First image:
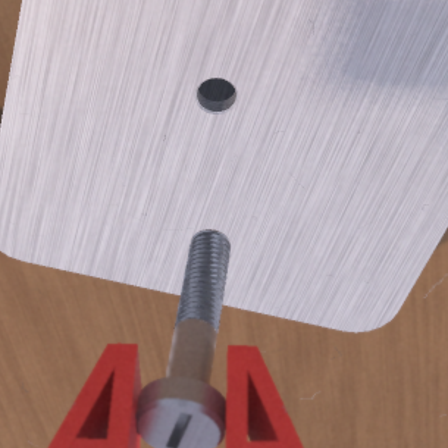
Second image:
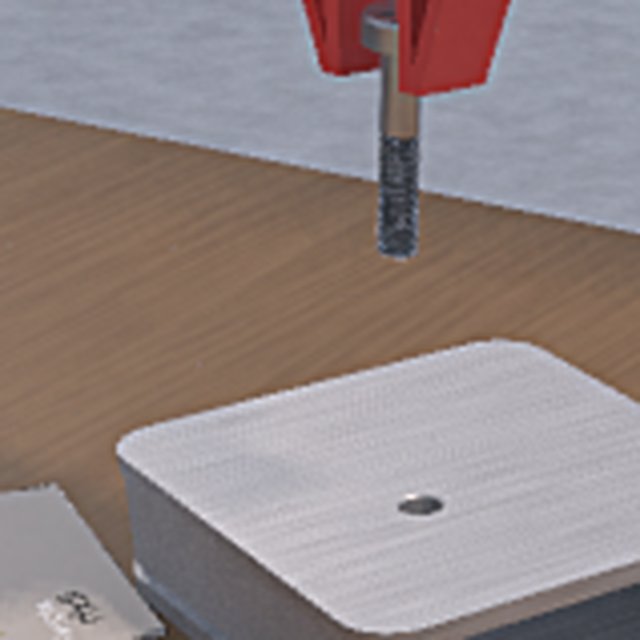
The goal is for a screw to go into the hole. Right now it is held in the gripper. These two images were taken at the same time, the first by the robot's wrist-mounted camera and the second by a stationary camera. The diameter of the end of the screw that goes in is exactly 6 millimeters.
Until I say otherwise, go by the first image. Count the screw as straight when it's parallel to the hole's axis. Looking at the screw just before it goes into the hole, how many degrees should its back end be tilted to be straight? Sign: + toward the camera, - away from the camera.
+2°

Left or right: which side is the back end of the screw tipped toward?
Left

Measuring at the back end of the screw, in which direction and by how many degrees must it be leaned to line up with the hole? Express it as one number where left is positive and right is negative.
-5°

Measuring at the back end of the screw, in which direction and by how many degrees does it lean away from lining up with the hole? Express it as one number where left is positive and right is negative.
+5°

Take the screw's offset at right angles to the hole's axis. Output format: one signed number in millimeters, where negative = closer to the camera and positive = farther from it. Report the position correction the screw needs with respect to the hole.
1.0

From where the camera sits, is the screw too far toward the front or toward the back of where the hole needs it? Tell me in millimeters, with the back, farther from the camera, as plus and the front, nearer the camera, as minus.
-1.0 mm

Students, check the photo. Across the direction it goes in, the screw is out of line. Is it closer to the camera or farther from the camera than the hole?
Closer
